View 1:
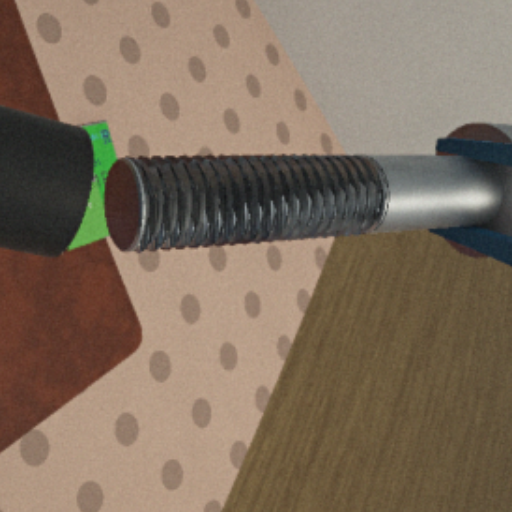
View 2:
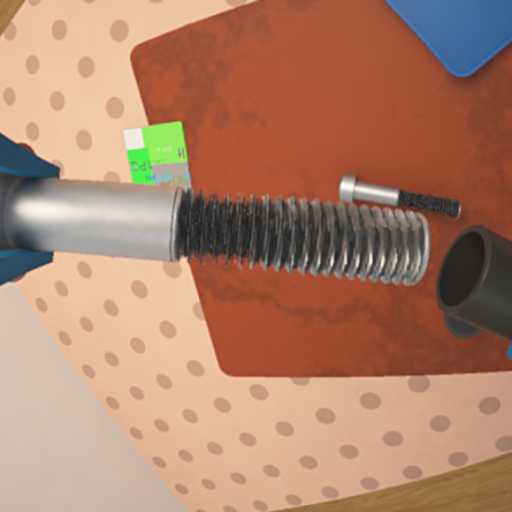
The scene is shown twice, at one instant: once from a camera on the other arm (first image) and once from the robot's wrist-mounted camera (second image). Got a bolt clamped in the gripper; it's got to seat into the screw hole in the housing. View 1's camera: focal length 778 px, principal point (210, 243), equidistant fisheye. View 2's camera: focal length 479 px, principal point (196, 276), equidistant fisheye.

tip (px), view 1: (120, 205)
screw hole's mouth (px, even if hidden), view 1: (66, 192)
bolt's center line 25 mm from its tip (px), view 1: (226, 200)
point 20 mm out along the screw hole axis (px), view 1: (156, 214)
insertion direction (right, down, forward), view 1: [-0.83, -0.19, -0.52]
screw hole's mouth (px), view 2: (461, 268)
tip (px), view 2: (416, 249)
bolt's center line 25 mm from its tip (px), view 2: (327, 238)
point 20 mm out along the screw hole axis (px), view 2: (399, 241)
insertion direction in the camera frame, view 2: [0.94, 0.34, 0.00]
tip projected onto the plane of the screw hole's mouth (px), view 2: (455, 266)
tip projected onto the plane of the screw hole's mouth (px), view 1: (60, 190)
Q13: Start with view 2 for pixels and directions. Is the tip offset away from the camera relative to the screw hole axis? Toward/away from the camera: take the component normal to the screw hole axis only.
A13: yes
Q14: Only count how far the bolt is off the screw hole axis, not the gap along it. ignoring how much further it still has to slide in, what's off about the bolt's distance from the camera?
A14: it's too far
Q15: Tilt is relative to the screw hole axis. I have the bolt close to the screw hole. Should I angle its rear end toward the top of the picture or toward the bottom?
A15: Top
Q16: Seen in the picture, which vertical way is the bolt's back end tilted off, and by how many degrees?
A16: Down, 15.0°
